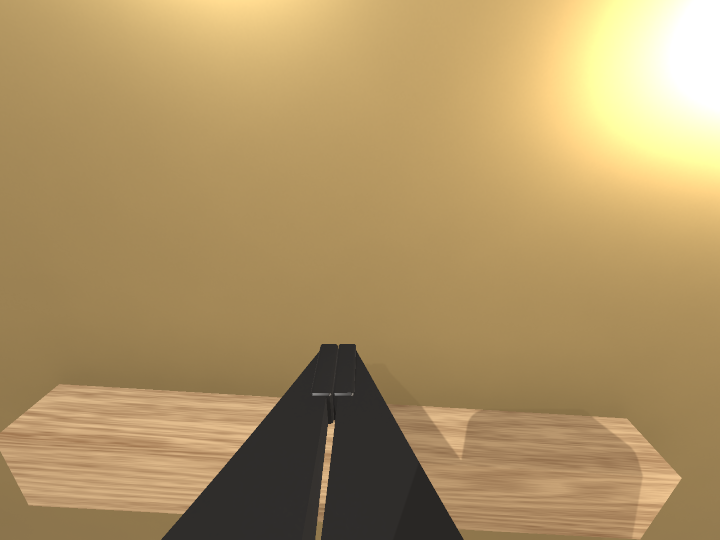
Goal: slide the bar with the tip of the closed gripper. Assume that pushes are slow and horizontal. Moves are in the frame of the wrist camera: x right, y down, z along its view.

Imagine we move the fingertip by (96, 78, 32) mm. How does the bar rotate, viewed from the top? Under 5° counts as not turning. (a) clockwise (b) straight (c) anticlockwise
a

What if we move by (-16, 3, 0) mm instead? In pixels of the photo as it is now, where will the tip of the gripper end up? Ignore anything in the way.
(293, 365)

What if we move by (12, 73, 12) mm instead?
(373, 537)

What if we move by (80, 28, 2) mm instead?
(566, 434)

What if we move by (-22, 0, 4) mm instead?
(278, 354)

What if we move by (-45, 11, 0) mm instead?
(207, 388)
